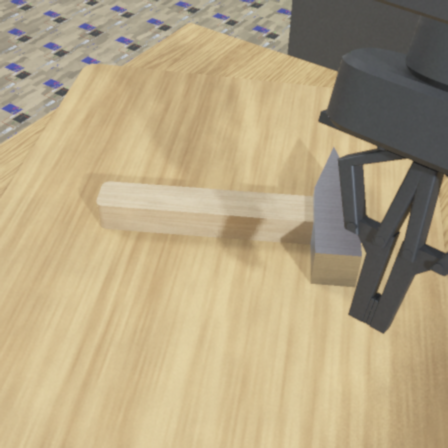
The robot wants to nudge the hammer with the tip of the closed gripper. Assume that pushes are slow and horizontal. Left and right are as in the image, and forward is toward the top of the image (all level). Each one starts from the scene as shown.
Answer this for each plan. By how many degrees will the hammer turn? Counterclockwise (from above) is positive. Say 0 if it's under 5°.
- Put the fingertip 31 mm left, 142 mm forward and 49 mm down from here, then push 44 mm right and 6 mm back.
0
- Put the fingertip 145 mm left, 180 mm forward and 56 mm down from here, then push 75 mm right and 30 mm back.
15
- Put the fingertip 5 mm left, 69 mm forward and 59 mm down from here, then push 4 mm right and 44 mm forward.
0
